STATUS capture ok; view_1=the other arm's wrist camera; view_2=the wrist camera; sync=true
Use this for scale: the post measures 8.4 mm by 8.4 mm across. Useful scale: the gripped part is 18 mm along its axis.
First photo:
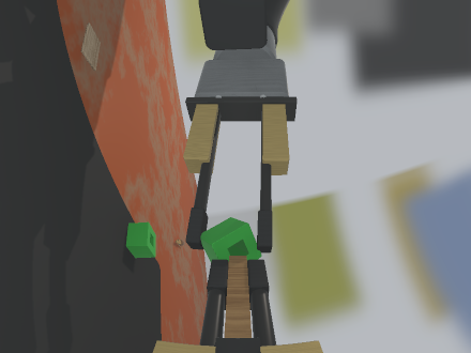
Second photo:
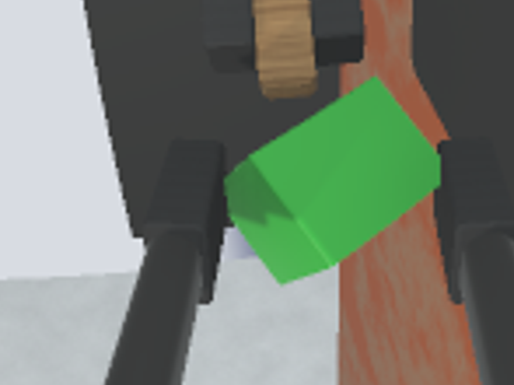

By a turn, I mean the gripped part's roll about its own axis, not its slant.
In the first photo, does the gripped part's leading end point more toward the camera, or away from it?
toward

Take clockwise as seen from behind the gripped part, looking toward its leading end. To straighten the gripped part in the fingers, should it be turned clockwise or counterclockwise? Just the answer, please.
counterclockwise
